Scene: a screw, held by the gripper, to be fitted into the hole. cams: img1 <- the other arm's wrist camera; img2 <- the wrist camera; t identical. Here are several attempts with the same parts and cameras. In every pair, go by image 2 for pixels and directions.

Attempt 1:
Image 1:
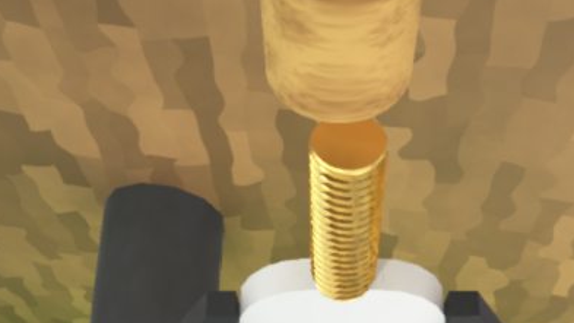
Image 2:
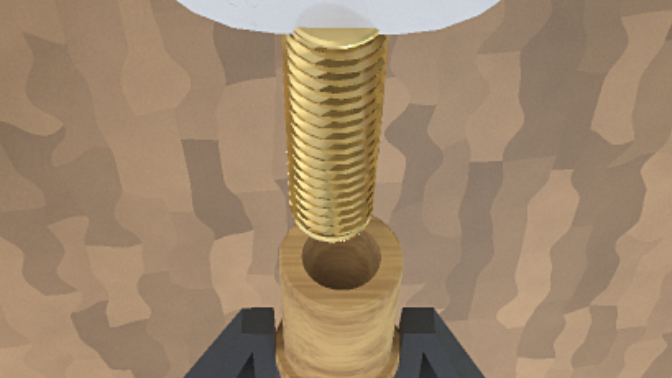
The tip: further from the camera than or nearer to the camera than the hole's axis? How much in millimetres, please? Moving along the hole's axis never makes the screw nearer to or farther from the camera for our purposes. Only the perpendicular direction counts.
Nearer, 1.2 mm

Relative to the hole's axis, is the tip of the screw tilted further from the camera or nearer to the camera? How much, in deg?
Further, 3°
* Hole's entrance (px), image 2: (341, 256)
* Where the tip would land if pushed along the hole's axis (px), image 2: (330, 263)
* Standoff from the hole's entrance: 11.1 mm

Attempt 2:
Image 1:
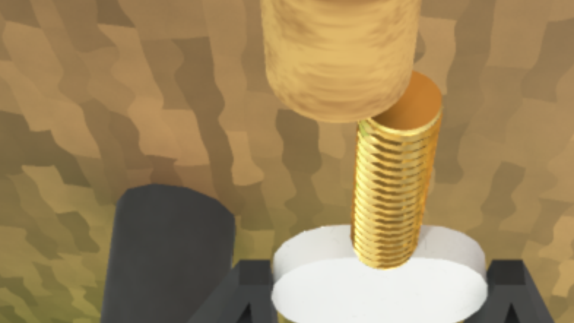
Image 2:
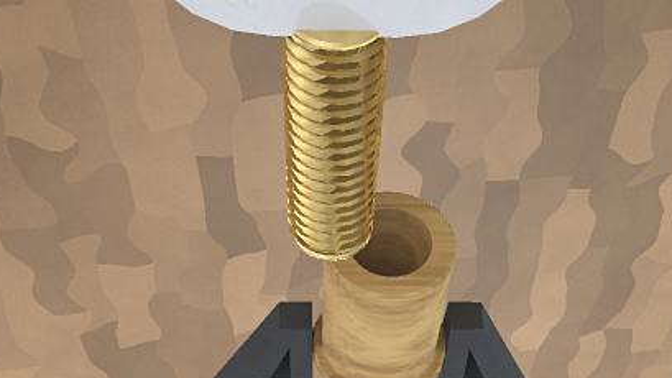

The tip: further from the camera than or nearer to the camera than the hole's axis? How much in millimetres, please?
Nearer, 1.6 mm

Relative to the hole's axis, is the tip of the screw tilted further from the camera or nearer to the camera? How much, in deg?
0°
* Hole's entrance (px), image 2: (390, 241)
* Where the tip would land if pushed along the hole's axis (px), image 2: (330, 248)
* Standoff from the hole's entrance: 3.8 mm

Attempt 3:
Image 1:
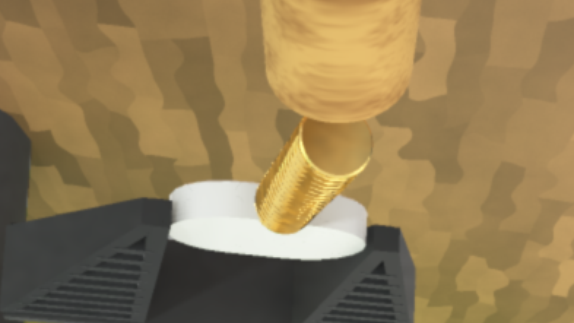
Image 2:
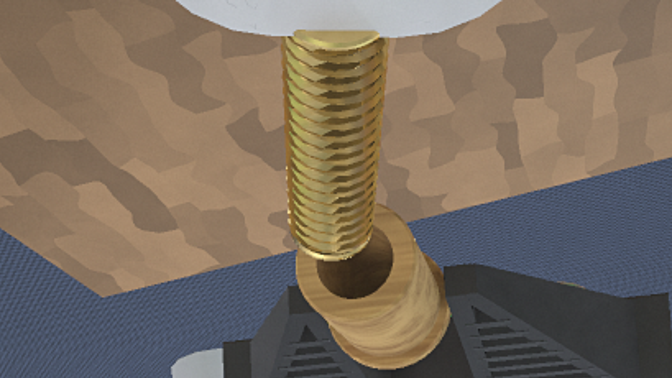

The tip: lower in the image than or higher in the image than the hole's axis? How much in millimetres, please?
0.0 mm

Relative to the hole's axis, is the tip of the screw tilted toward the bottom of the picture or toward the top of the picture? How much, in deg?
Down, 19°
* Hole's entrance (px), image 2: (354, 260)
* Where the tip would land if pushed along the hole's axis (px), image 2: (354, 260)
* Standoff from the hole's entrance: 12.2 mm

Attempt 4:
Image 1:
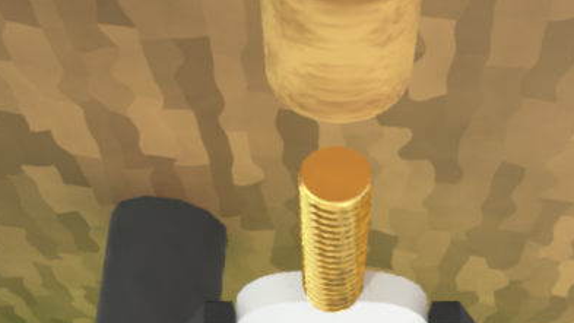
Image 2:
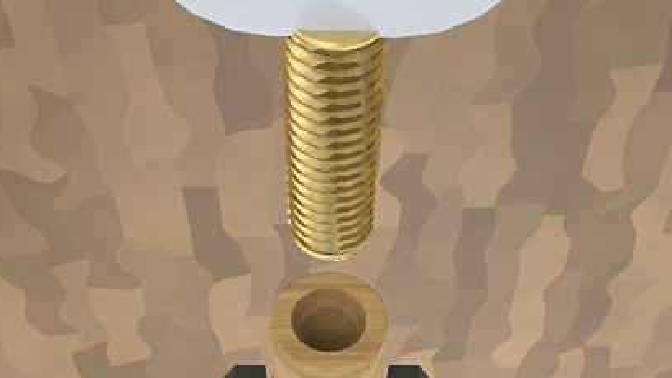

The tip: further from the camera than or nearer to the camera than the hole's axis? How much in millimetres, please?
0.0 mm

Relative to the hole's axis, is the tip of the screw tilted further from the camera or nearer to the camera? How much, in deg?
0°
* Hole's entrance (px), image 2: (328, 319)
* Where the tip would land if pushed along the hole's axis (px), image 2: (328, 319)
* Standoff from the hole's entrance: 19.0 mm

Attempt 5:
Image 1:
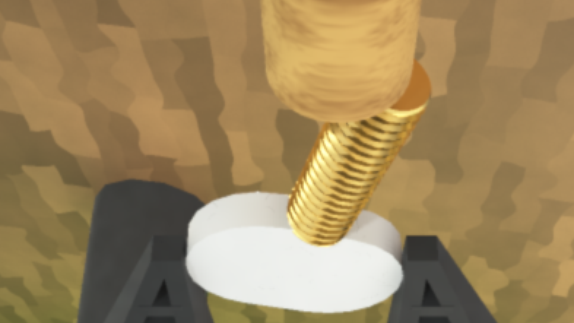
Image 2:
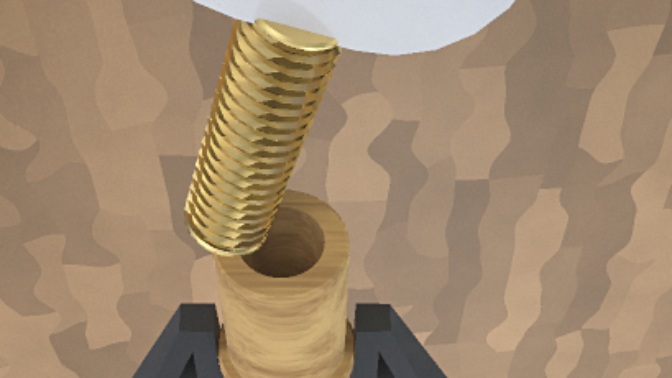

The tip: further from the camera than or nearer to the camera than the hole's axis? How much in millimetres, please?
Further, 1.3 mm
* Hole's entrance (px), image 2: (281, 241)
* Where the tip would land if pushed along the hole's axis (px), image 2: (227, 237)
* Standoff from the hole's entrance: 2.3 mm
